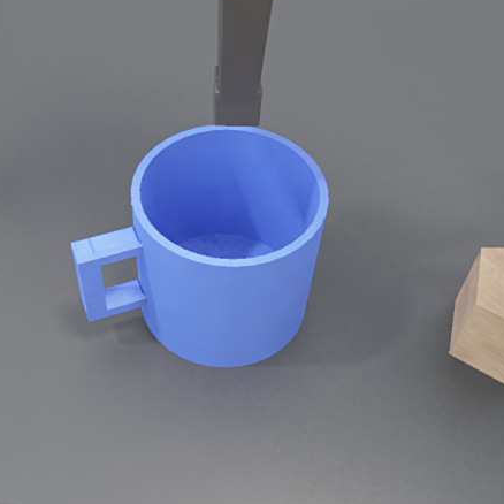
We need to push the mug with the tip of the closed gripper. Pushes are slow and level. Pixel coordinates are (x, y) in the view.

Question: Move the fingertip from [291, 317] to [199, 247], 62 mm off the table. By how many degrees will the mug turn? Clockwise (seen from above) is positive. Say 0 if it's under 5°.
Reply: 24
